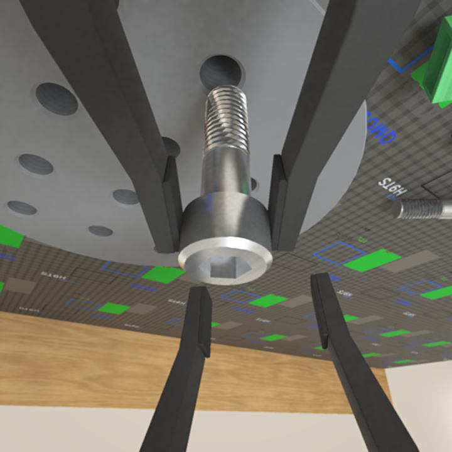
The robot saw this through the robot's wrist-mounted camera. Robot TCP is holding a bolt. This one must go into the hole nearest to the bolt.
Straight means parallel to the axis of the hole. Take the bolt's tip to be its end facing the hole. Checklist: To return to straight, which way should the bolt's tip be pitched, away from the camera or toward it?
The tip should be pitched 3.2° toward the camera.

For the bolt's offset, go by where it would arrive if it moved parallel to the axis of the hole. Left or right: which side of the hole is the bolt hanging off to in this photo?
right

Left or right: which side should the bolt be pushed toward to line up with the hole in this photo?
left

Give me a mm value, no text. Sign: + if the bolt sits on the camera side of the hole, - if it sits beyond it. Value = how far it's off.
-4.2
